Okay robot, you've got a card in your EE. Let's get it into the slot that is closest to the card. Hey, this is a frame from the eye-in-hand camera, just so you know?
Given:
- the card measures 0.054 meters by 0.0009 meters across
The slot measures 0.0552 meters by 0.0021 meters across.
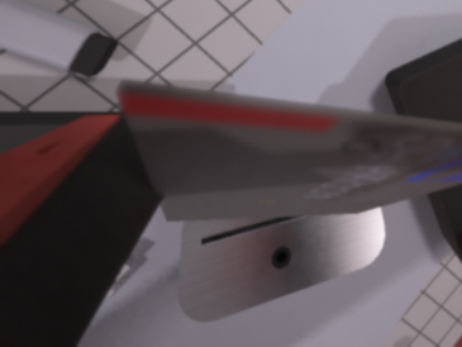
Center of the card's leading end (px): [275, 215]
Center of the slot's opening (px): [279, 220]
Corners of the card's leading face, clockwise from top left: [174, 217], [354, 210], [354, 213], [173, 221]
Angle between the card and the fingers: 68.6 degrees
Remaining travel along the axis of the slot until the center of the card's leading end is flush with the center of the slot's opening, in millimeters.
Unclear from nearly end-on: roughly 30 to 46 mm. A look from the side would settle it.
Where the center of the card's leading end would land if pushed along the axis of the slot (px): [285, 217]
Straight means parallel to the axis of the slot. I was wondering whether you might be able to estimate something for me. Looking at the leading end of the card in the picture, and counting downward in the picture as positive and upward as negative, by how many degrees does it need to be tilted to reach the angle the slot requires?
-4.8°
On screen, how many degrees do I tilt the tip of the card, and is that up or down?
4.8°, up
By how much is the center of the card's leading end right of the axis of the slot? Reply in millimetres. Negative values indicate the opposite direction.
2.4
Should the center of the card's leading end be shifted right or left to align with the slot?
Left
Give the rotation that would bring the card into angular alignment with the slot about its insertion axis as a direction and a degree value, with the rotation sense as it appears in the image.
anticlockwise 11.7 deg
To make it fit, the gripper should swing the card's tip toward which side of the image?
Right
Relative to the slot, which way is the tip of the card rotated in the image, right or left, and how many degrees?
Left, 16.0 degrees
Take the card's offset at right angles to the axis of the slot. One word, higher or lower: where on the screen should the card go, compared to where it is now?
lower
